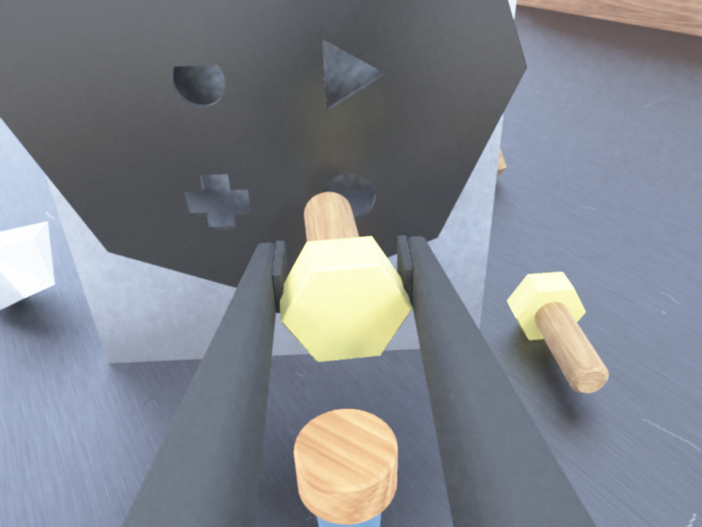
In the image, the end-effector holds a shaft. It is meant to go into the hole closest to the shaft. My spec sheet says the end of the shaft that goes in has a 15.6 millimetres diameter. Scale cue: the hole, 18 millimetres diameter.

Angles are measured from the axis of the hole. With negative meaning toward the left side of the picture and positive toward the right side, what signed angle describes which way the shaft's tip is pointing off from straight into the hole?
-5°

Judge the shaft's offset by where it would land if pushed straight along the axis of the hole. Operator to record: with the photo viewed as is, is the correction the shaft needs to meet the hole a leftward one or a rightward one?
Rightward

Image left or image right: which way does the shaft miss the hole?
Image left
